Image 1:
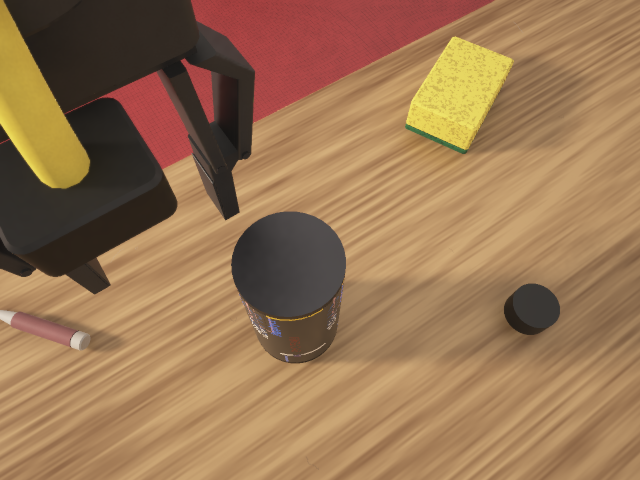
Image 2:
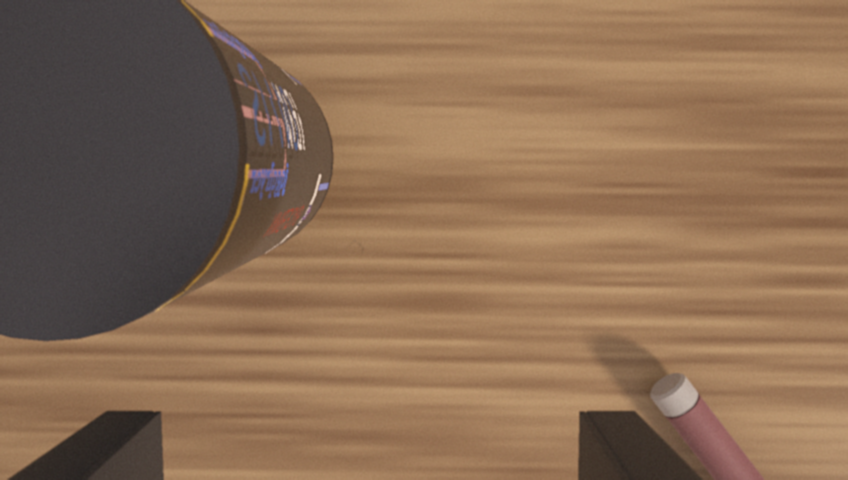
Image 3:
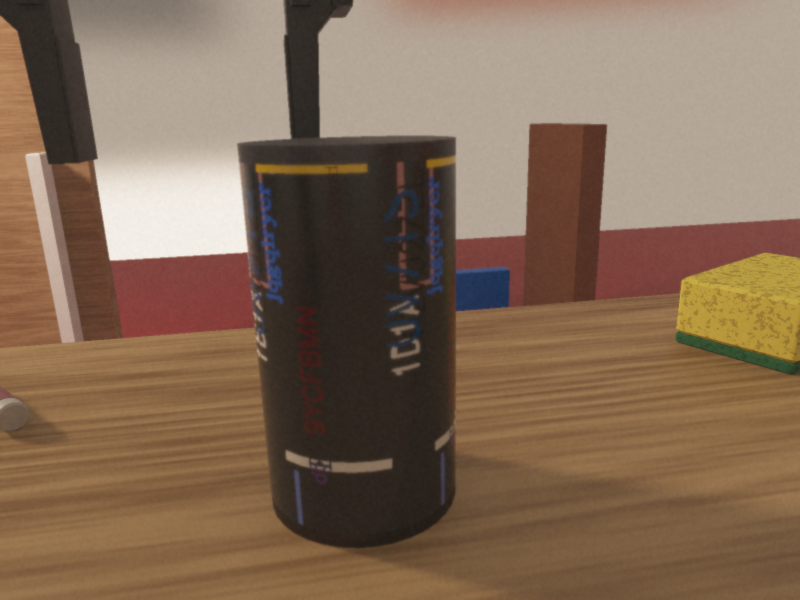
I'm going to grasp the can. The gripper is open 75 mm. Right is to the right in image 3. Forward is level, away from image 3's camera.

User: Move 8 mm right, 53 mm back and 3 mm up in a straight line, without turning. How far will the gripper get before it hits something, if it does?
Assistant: About 16 mm
